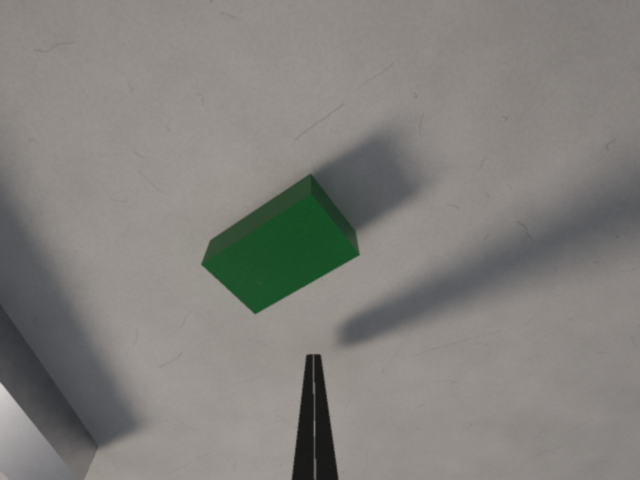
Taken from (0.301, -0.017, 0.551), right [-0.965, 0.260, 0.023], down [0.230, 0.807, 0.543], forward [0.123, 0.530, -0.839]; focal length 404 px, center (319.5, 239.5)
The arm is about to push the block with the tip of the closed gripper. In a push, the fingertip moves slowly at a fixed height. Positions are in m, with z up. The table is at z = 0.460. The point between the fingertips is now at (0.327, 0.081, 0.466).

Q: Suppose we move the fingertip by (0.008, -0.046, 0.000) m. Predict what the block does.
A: It slides, and turns clockwise by about 50° (seen from above).

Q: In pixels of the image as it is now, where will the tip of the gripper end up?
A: (234, 252)

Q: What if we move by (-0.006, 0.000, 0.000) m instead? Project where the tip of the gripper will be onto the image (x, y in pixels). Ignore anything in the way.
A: (333, 360)

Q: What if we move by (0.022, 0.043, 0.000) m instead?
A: (287, 449)

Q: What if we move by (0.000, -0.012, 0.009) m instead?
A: (302, 363)
